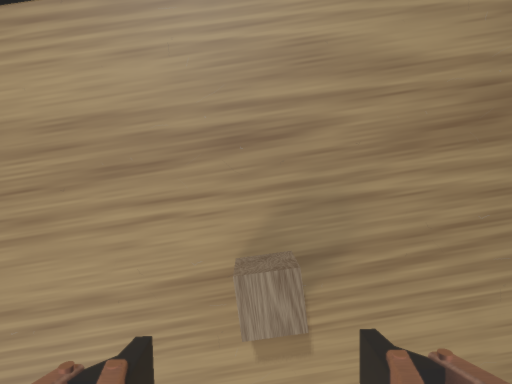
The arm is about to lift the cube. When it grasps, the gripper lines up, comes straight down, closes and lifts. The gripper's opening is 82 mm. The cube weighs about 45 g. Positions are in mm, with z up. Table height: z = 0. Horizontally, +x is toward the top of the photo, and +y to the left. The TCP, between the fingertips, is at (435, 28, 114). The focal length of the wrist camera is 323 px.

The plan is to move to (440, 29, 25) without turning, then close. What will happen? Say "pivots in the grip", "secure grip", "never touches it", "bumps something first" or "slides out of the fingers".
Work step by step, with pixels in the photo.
Open fingertips: (191, 276) and (313, 272)
Their height above the table: 25 mm
Way in: clear.
The fingers overlap it by 17 mm from their tips.
Width at the pads: 44 mm
Once gripped, the pads press on it head-on.
Weight: about 45 g
Center of mass: (269, 292), 15 mm horizontally from the middle of where it's gripped
The pads can hold that.
Answer: secure grip
